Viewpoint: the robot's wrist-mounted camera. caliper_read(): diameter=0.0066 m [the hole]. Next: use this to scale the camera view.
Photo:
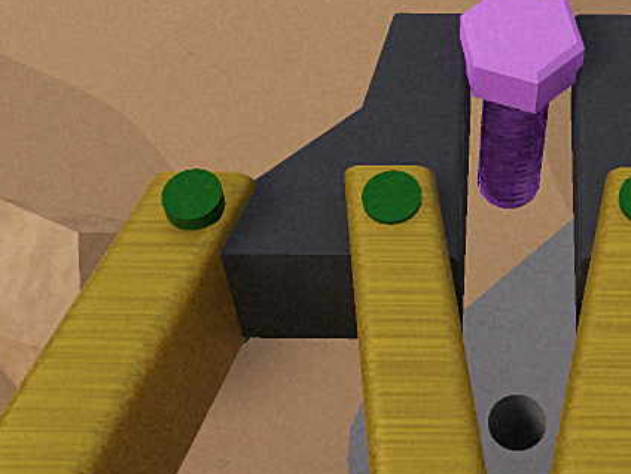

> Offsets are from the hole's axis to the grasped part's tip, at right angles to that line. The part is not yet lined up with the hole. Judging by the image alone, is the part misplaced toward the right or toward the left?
Toward the left

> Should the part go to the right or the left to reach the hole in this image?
The right

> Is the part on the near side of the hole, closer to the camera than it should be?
No

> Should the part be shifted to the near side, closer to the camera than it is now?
Yes

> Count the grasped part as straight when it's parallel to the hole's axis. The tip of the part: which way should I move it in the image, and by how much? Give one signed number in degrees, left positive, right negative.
-2.0°

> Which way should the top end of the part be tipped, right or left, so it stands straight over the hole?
It should be tipped left.

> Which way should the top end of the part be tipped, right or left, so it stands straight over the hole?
It should be tipped left.
